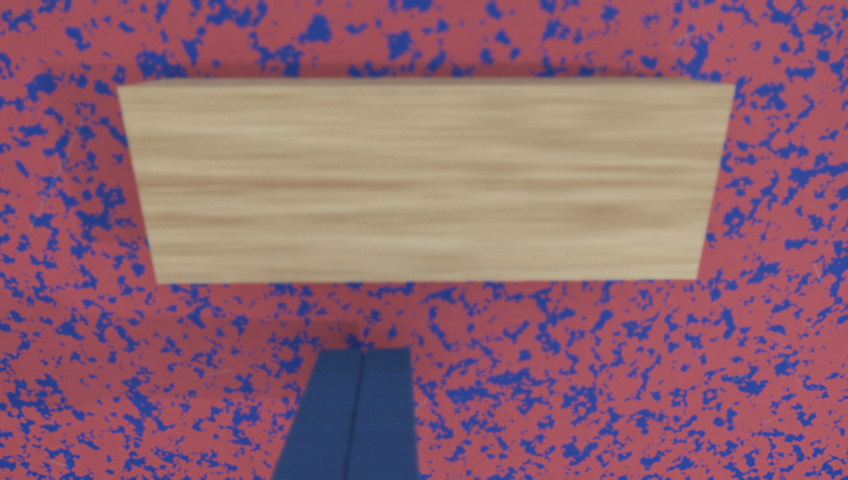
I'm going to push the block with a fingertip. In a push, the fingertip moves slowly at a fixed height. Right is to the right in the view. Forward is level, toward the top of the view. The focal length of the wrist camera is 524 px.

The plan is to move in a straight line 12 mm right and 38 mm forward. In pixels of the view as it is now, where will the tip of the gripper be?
[430, 192]

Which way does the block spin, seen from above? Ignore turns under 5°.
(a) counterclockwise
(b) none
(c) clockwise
b
